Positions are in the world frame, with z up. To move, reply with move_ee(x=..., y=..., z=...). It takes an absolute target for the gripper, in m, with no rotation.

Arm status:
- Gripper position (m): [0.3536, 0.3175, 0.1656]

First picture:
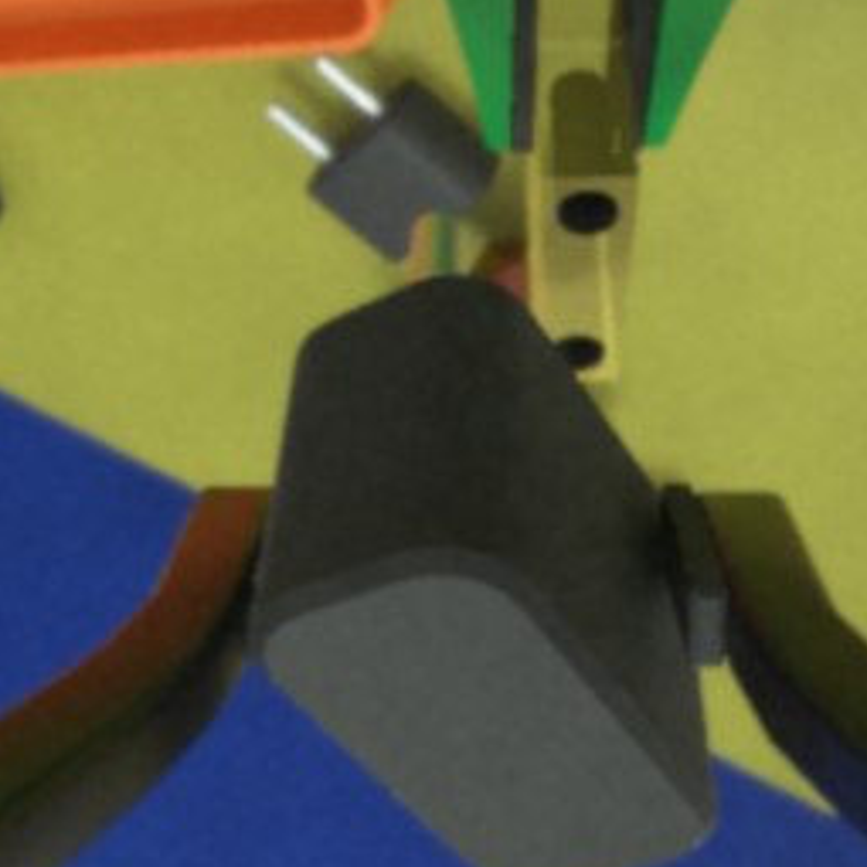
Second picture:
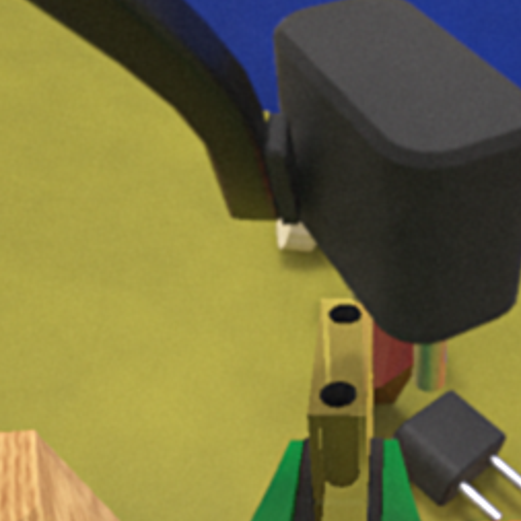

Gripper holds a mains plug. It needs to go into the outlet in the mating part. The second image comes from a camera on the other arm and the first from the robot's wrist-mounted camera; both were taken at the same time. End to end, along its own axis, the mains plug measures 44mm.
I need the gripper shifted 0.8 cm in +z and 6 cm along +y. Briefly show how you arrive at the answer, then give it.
Now at [0.3536, 0.3175, 0.1656]
Move by [0.0000, 0.0600, 0.0080]
x: 0.3536 + 0.0000 = 0.3536
y: 0.3175 + 0.0600 = 0.3775
z: 0.1656 + 0.0080 = 0.1736
So: move_ee(x=0.3536, y=0.3775, z=0.1736)
